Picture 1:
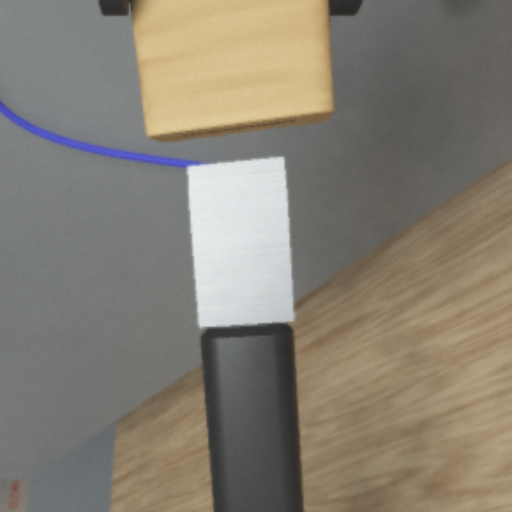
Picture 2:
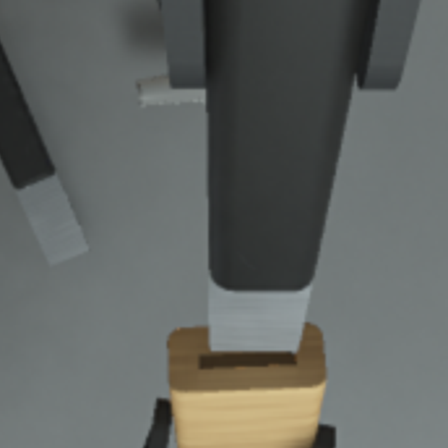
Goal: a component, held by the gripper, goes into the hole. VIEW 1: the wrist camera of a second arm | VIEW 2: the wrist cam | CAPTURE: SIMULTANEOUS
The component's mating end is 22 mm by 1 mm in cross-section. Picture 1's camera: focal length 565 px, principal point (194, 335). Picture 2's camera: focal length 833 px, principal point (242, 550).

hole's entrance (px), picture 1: (238, 128)
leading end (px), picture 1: (235, 162)
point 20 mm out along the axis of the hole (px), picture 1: (246, 218)
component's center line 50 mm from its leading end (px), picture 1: (249, 379)
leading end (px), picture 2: (253, 350)
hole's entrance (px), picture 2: (247, 359)
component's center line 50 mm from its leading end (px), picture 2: (265, 226)
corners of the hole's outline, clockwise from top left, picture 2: (198, 354), (295, 350), (296, 364), (199, 368)
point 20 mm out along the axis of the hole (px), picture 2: (249, 311)
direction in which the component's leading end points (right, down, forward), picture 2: [-0.03, 0.24, 0.97]
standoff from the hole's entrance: 7.3 mm
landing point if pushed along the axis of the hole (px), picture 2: (253, 366)
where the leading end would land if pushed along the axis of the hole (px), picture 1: (232, 128)
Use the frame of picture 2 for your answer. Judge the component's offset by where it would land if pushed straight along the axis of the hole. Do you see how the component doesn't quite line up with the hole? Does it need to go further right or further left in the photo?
It needs to go further left.
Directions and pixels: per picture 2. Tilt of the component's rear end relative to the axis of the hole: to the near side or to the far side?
near side
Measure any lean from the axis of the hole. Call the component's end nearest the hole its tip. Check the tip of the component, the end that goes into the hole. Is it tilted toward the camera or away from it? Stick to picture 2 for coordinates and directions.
Away from it
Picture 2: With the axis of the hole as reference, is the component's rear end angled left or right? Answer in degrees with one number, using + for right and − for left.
1
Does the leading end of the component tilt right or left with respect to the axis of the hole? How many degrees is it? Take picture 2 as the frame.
left, 1°
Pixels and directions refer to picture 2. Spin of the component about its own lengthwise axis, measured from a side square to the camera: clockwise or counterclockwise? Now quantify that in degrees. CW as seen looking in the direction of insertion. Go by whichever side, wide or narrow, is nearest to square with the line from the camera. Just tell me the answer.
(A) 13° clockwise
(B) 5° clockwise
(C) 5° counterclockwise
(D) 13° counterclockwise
C
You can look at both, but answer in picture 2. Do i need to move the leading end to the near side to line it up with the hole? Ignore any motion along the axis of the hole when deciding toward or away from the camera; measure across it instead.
no
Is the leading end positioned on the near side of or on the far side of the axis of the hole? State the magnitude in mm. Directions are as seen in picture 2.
near side, 2.0 mm
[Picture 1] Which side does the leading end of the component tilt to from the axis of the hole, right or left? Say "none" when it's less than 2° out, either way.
none
